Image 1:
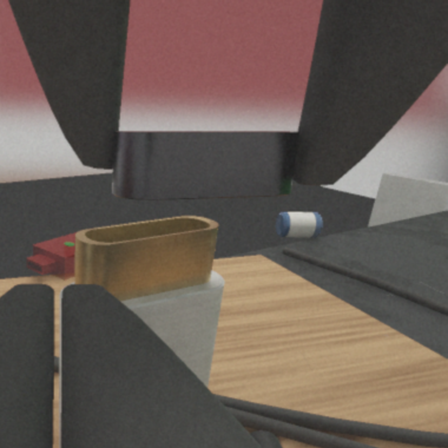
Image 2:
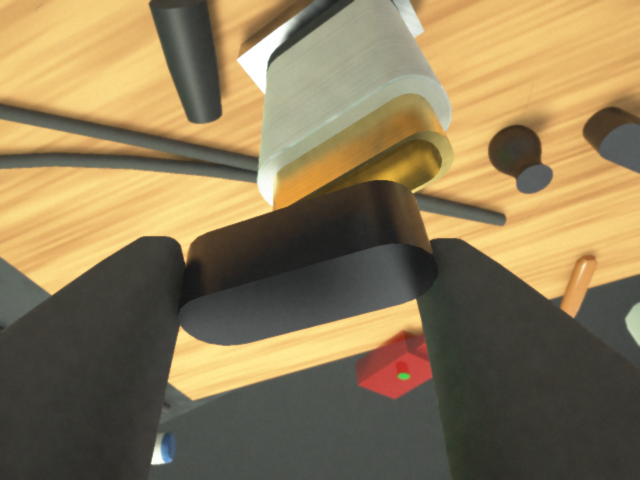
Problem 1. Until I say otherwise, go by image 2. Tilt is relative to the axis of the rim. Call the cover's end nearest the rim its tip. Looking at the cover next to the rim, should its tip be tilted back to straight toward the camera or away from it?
Its tip should be tilted back away from the camera.
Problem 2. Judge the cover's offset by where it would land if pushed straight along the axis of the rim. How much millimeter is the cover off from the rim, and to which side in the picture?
13 mm to the left
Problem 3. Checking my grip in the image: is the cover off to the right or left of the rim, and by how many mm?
Left, 13 mm
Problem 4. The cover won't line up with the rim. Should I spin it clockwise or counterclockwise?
Spin it 14° counterclockwise.
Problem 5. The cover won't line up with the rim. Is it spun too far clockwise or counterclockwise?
It's spun 14° too far clockwise.
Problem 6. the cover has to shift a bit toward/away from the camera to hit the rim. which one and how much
toward, 1 mm
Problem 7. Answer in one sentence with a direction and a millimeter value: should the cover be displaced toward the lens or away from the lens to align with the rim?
It should be displaced 1 mm toward the lens.
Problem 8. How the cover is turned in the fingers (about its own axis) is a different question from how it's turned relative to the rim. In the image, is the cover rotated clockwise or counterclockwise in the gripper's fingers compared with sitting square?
counterclockwise
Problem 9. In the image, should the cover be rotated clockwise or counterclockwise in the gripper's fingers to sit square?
clockwise
